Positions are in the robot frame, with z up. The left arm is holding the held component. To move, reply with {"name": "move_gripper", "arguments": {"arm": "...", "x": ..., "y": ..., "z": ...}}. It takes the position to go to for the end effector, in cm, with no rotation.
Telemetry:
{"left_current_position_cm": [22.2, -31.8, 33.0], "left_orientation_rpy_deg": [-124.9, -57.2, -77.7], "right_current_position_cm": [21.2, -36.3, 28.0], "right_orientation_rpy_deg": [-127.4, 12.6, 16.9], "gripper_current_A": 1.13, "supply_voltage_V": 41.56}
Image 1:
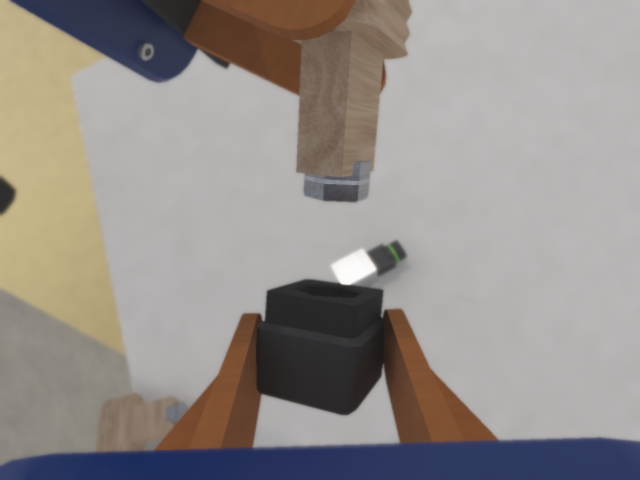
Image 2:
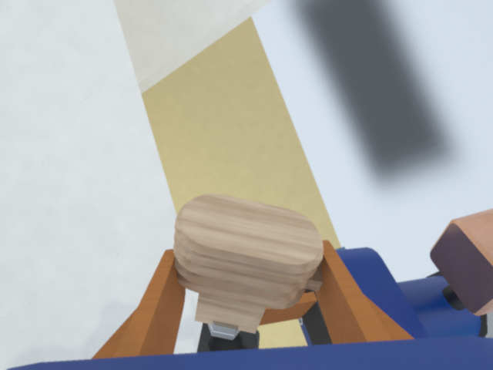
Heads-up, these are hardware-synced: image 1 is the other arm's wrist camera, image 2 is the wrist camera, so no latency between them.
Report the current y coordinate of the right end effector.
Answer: -36.3 cm
